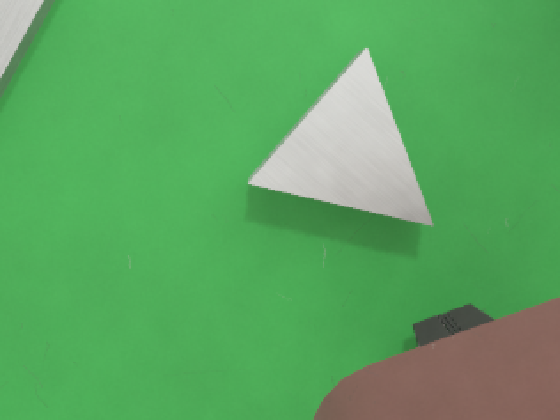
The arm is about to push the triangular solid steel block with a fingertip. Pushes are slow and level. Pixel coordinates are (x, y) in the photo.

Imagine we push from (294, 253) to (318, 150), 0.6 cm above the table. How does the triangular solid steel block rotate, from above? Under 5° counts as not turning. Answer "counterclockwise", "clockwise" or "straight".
clockwise
